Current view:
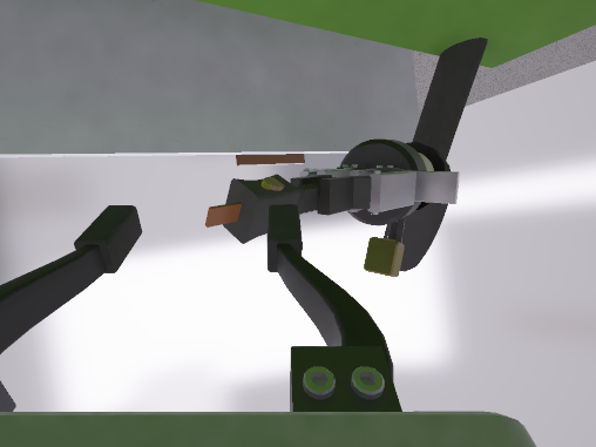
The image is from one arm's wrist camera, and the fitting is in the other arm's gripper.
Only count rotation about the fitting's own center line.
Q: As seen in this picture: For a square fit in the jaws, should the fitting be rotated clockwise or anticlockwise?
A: anticlockwise
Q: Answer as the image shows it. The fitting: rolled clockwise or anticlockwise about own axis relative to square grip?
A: clockwise
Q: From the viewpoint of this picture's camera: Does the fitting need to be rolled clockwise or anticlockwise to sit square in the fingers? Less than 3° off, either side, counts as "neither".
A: anticlockwise
